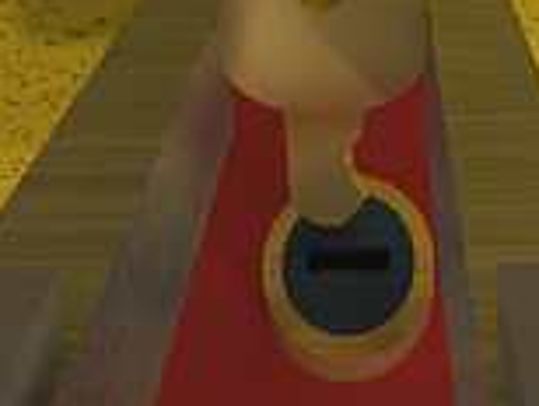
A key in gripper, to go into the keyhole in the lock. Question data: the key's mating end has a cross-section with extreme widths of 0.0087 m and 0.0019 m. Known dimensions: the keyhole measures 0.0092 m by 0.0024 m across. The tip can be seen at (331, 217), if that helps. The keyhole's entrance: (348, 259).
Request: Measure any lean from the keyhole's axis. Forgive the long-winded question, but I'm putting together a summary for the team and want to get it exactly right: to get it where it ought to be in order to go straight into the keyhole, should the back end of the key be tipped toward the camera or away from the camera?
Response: Toward
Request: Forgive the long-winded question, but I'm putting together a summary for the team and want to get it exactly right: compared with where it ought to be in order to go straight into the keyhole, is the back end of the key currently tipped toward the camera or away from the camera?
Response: Away
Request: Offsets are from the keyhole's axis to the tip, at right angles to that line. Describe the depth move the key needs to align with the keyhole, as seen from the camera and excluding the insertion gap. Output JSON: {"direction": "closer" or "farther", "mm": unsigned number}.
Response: {"direction": "closer", "mm": 3.8}
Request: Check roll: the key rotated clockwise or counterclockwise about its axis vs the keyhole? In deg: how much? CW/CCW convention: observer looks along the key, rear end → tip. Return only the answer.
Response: 0.0°
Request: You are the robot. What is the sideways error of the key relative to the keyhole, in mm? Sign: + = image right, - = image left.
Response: -1.6 mm
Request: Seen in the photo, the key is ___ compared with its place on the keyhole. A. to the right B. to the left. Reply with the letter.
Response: B
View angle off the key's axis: 31.7°
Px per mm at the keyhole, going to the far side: 9.8
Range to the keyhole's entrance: 11.8 cm
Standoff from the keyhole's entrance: 1.5 mm
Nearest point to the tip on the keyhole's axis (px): (348, 252)
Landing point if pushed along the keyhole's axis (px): (332, 224)
